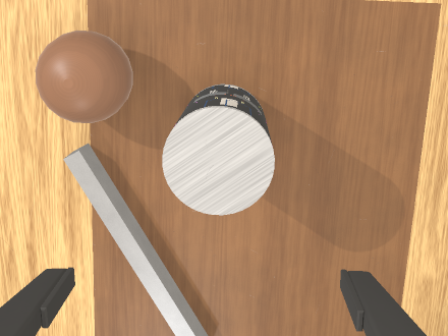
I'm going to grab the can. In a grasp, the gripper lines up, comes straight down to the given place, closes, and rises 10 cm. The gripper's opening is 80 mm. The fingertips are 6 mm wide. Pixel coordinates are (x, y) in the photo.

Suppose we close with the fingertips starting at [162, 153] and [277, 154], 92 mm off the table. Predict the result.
It's held firmly, and lifts cleanly.
